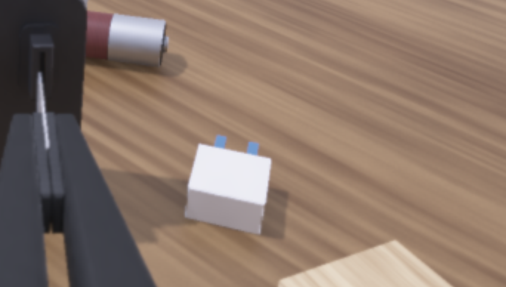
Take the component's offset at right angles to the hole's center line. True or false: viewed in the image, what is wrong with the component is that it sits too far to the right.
False
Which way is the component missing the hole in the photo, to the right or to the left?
It's missing it to the left.
